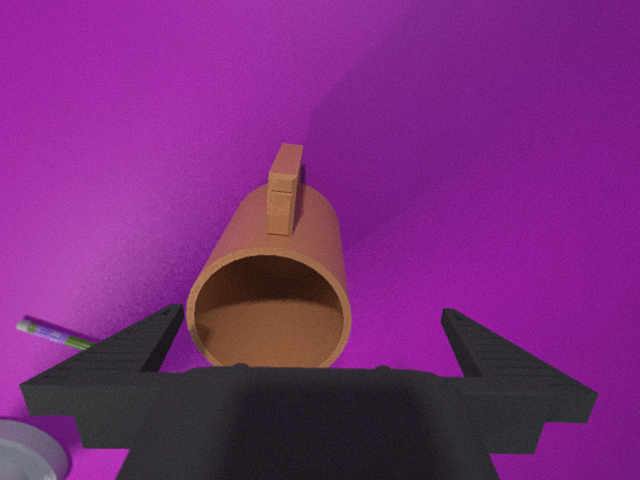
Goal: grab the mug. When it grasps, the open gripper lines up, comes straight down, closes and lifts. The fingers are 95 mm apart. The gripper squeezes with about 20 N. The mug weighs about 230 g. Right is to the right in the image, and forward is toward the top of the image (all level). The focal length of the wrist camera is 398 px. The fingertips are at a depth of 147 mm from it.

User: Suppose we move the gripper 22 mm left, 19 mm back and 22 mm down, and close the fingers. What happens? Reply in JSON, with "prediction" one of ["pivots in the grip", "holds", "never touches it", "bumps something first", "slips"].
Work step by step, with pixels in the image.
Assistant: Open fingertips: (154, 319) and (371, 323)
Their height above the table: 107 mm
Way in: clear.
Between the pads: nothing. They close 3 mm short of it.
Answer: {"prediction": "never touches it"}

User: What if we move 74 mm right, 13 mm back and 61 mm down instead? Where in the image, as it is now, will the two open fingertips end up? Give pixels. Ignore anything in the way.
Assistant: (366, 266) and (547, 269)
